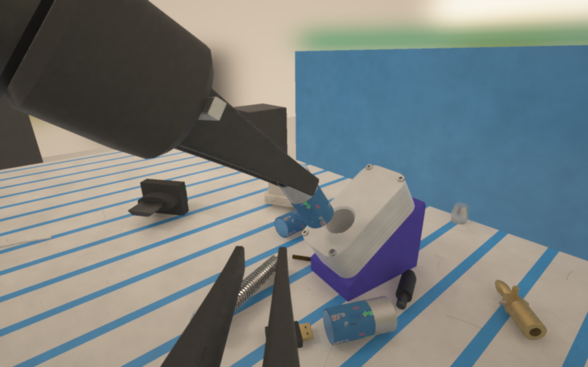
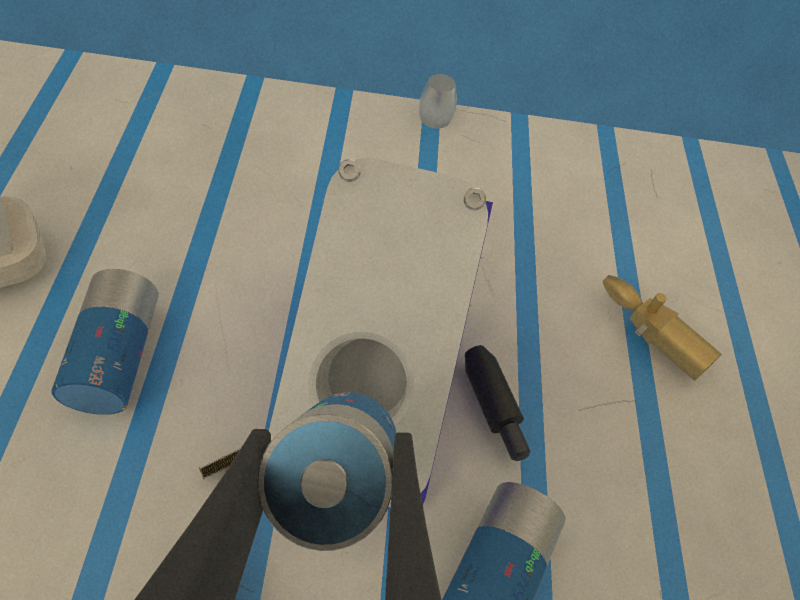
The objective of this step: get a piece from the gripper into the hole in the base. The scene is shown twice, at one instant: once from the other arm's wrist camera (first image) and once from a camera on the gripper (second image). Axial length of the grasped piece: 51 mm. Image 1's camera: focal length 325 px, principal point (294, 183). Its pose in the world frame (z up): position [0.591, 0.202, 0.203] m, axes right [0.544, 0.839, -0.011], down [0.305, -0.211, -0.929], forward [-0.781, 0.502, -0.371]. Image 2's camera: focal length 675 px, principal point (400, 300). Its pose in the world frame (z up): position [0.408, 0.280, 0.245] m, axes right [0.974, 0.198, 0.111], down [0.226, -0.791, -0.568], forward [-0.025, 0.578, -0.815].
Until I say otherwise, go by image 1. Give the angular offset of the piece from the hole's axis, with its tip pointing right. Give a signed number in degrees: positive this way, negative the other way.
0

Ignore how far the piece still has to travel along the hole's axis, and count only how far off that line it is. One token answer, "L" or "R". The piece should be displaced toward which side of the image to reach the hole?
R

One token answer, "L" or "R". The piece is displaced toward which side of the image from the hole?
L

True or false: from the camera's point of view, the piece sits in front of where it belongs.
True

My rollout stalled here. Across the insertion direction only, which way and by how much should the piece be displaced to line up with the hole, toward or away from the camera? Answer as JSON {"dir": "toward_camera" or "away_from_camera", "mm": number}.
{"dir": "away_from_camera", "mm": 5.5}
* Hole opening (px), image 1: (339, 219)
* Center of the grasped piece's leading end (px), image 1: (319, 216)
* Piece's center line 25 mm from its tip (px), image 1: (306, 196)
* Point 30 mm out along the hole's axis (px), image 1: (325, 197)
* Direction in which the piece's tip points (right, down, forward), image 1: [0.46, 0.67, 0.58]
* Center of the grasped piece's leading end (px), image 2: (348, 441)
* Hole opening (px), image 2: (360, 384)
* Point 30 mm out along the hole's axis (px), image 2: (352, 393)
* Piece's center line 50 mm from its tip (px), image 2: (324, 482)
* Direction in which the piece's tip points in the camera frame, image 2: [0.01, 0.05, 1.00]
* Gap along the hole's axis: 21.4 mm
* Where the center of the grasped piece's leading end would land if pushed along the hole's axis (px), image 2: (354, 430)
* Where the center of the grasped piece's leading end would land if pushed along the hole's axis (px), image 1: (329, 230)
